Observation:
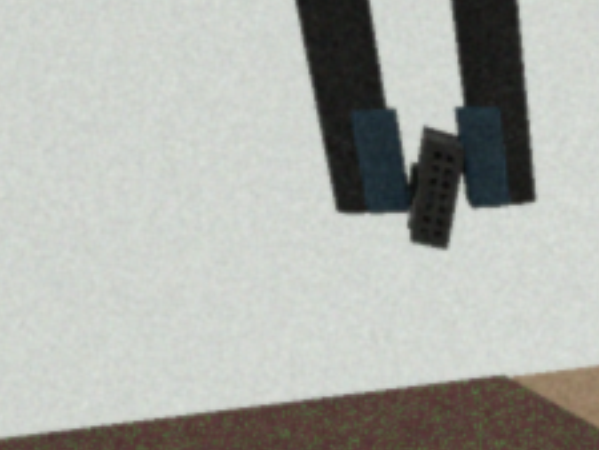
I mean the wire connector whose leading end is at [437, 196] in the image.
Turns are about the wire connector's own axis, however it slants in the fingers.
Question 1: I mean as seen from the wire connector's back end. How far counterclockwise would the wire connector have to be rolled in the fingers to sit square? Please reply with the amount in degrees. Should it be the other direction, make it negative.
-18

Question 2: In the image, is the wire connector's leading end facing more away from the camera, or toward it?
toward

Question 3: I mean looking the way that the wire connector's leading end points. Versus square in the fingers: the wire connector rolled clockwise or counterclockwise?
counterclockwise

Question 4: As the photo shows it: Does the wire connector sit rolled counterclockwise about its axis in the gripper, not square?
no
